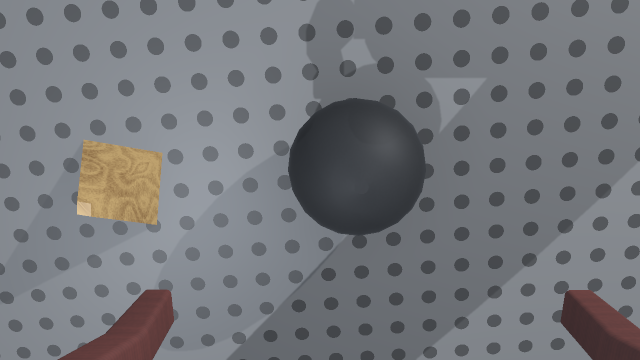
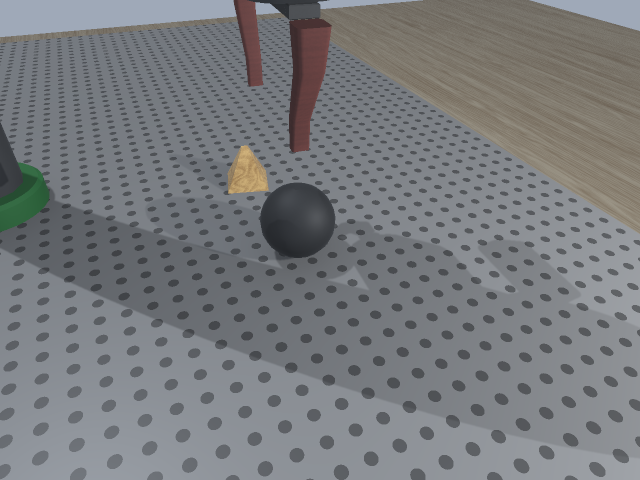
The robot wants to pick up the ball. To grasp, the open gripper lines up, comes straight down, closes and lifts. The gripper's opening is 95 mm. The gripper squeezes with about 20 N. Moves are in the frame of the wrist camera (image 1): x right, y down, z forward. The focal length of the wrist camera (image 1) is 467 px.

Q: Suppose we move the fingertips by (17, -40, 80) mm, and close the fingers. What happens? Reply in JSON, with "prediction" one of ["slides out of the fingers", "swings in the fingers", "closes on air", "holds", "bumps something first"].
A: {"prediction": "holds"}
